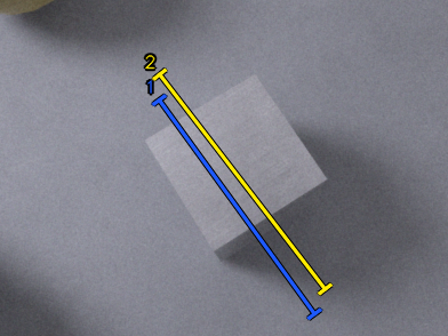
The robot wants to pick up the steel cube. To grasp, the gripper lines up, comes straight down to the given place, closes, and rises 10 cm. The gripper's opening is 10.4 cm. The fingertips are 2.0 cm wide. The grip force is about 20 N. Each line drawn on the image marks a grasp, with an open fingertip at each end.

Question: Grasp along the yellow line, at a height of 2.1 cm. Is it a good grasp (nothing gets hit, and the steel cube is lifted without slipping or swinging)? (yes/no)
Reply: yes
